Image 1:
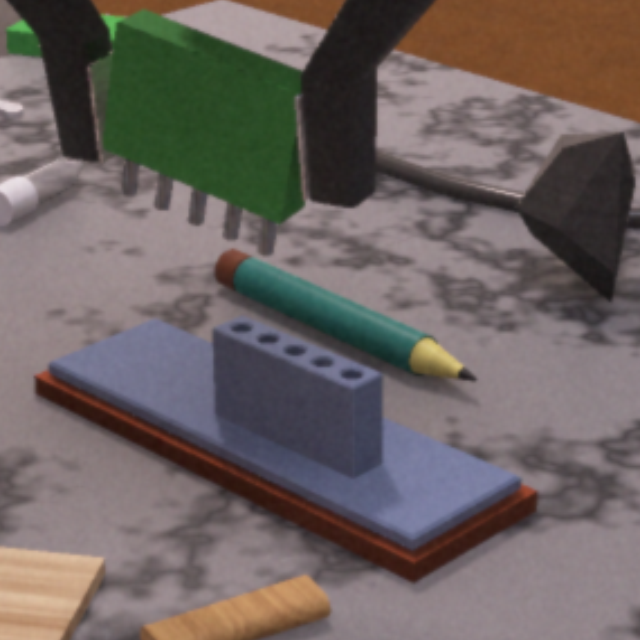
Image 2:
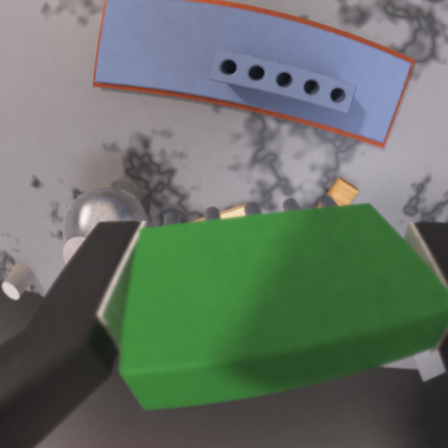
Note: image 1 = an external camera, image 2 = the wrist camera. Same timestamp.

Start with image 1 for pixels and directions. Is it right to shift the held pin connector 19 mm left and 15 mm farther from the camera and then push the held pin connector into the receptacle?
No. That move goes the wrong way. Tilt the held pin connector's rear end 9° left and 8° farther from the camera, pivoting on its leading end. Roll it 14° clockwise, as seen from its rear end. Shift the held pin connector 19 mm right and 15 mm farther from the camera. Then slide it straight in.
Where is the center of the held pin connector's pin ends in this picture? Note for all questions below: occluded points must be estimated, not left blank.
(195, 221)
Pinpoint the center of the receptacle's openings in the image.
(295, 349)
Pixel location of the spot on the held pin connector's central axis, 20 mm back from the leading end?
(208, 131)
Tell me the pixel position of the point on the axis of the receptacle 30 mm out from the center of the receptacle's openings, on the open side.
(293, 216)
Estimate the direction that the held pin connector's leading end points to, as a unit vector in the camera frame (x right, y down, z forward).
[-0.13, 0.87, 0.48]
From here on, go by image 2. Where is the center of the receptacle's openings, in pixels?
(284, 80)
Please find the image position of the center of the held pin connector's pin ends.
(251, 208)
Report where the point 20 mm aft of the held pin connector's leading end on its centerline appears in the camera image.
(275, 272)
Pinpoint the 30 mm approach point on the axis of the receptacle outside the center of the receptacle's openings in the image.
(295, 92)
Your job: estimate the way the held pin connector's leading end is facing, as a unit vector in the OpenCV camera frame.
[-0.22, -0.56, 0.80]
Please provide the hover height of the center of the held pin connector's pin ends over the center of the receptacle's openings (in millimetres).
35
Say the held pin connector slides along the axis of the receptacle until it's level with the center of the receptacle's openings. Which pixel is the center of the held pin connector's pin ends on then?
(254, 155)
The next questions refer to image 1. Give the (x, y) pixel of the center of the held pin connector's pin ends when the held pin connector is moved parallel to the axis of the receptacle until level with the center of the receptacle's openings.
(201, 383)
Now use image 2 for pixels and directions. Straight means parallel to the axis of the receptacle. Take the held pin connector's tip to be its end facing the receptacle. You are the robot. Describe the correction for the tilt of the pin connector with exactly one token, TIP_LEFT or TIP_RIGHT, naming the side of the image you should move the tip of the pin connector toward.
TIP_RIGHT
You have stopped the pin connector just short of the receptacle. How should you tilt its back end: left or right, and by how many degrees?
Left, 12°
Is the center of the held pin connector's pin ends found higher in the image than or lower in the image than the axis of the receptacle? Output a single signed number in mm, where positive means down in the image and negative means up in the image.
23
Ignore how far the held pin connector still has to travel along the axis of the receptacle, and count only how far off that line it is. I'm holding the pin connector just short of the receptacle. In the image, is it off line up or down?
down
